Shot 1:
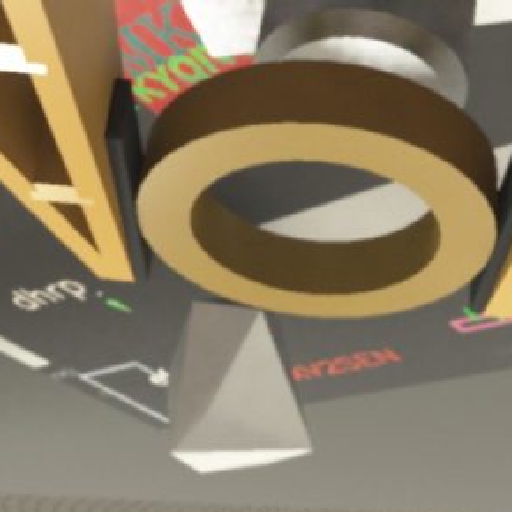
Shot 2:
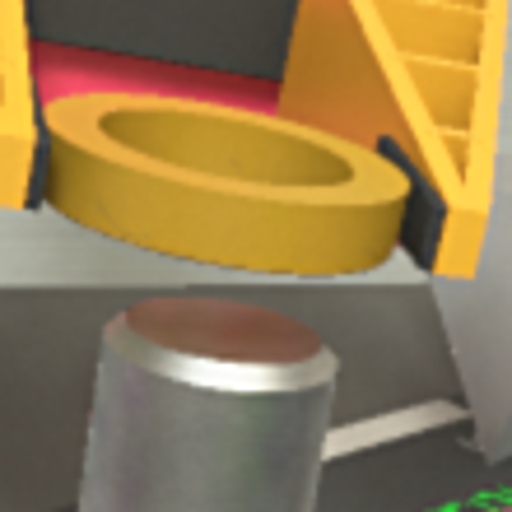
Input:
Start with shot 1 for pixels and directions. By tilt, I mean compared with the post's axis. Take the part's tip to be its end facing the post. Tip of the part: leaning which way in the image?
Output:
Left
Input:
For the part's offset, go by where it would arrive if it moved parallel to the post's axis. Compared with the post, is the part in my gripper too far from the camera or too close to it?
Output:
It's too close to the camera.
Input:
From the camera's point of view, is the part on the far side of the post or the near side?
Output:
The near side
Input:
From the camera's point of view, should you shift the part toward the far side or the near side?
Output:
The far side
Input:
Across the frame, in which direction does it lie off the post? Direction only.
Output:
left
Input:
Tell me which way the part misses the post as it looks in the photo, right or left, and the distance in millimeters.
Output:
Left, 2.7 millimeters
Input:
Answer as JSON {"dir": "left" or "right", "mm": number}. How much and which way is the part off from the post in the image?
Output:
{"dir": "left", "mm": 2.7}
